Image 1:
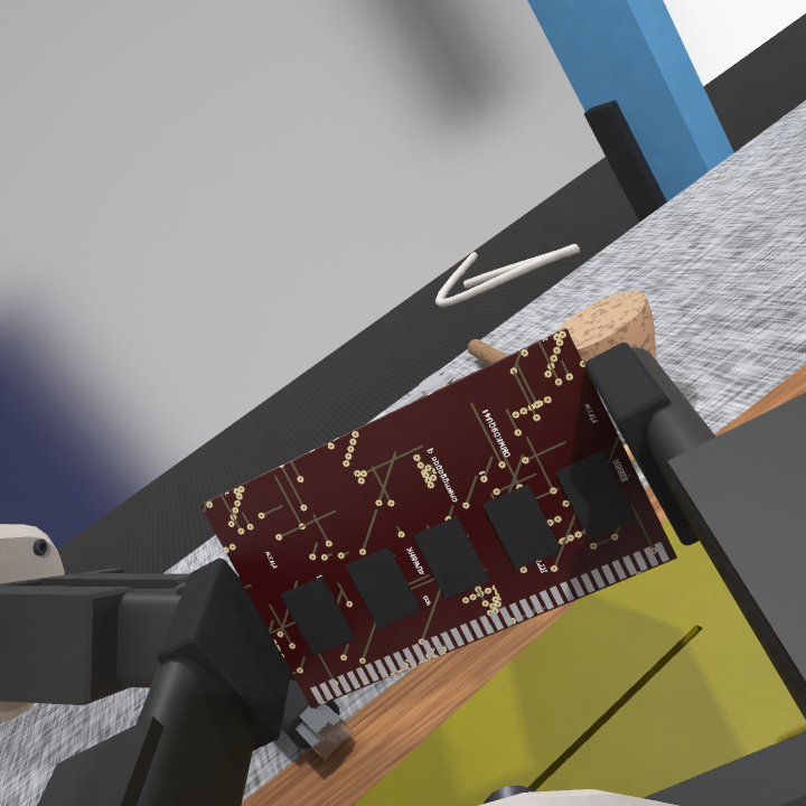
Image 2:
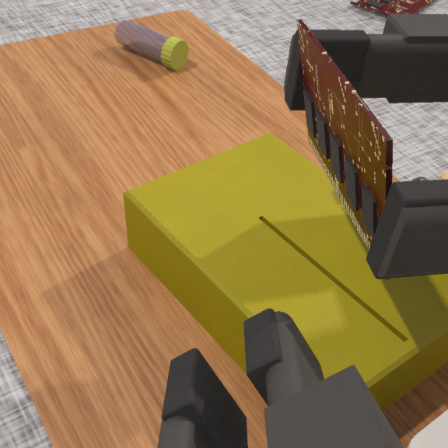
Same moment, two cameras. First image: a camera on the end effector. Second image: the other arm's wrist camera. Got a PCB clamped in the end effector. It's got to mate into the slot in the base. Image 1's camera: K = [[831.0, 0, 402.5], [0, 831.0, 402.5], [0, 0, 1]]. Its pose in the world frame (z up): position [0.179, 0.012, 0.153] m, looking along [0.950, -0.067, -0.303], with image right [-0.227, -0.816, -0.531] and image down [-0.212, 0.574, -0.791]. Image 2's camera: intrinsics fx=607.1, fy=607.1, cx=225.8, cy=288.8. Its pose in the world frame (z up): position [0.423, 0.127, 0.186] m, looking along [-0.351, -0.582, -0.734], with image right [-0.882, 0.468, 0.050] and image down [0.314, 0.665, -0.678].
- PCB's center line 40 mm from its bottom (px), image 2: x=337, y=86

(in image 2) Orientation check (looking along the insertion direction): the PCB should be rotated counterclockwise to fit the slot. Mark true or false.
True

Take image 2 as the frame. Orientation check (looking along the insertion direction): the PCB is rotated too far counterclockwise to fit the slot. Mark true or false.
False
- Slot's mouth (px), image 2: x=326, y=273
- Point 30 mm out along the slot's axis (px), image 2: x=342, y=208
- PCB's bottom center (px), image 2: x=344, y=202
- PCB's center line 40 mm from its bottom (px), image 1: x=387, y=445
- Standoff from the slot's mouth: 32.6 mm
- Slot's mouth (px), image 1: x=569, y=752
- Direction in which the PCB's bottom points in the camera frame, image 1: [0.45, 0.89, 0.11]
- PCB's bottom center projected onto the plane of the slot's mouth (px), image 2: x=326, y=273
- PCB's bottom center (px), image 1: x=486, y=635
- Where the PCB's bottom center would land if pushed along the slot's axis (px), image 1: x=569, y=752
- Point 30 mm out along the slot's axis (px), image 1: x=493, y=645
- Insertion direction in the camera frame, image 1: [0.53, 0.79, 0.30]

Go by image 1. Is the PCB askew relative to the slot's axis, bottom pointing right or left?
Left
